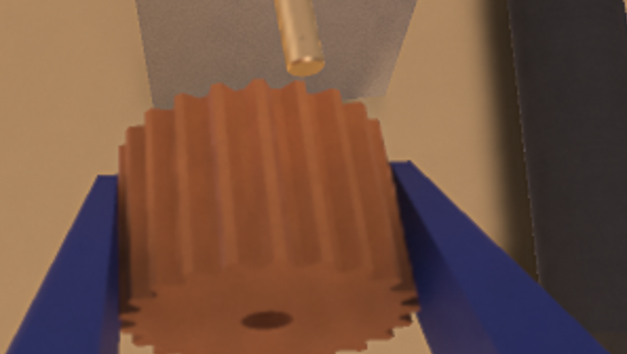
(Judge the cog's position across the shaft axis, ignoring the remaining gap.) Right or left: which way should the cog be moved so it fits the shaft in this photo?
right

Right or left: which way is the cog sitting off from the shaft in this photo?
left

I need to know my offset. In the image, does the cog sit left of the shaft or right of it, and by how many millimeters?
Left of it, 8.8 mm

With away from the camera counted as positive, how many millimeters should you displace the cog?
6.8 mm

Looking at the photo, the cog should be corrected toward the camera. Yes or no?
No

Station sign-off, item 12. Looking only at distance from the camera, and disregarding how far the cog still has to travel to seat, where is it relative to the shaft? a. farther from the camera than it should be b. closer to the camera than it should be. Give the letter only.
b

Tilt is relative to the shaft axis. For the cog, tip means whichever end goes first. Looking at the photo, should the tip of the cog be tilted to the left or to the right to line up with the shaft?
To the left.

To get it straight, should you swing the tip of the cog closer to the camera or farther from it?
closer

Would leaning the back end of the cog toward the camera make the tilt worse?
Yes
